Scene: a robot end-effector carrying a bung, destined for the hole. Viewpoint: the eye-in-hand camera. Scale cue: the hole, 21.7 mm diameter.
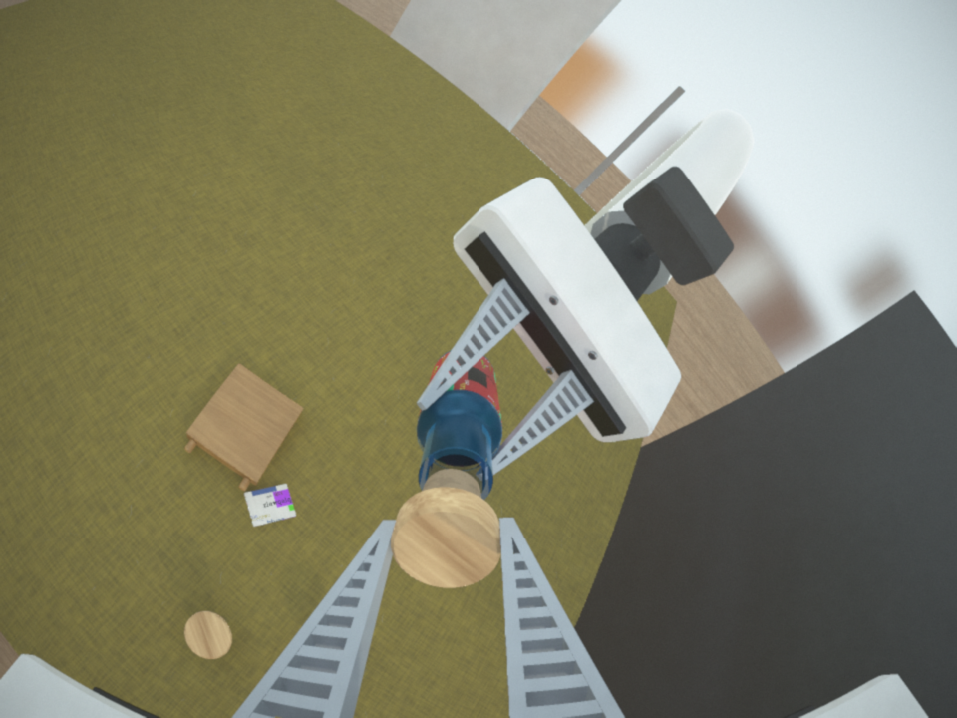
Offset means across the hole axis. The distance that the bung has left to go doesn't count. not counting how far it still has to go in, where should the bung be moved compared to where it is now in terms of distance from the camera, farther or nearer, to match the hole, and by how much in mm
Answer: farther, 5 mm
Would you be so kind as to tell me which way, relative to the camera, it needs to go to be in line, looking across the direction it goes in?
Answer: Away from the camera
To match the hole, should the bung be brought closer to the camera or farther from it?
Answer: Farther
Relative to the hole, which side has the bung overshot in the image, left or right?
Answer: Left
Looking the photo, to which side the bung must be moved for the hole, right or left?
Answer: Right
